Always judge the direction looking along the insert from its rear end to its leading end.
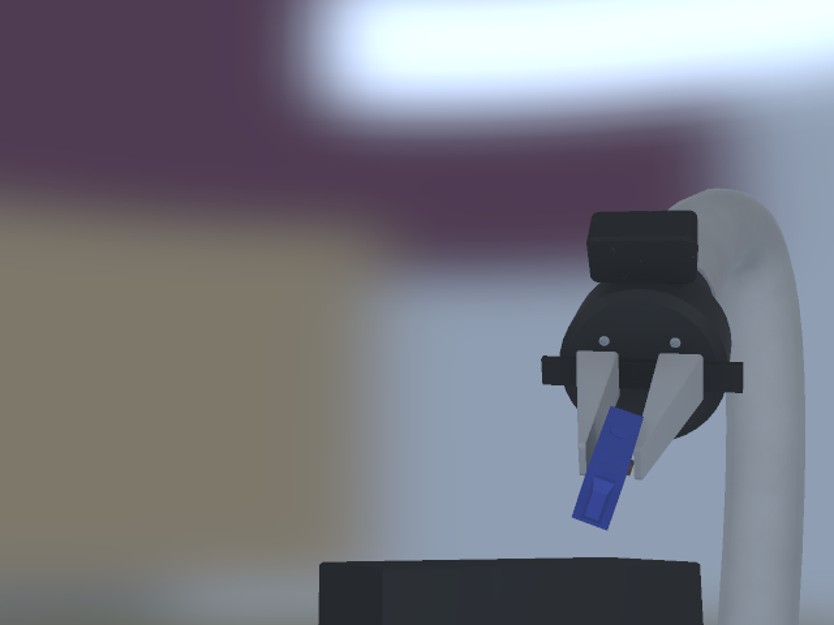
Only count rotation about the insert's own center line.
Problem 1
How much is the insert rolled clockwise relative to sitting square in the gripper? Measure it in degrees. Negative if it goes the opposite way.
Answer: -18
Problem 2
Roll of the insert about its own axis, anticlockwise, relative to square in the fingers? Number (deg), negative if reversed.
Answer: 18
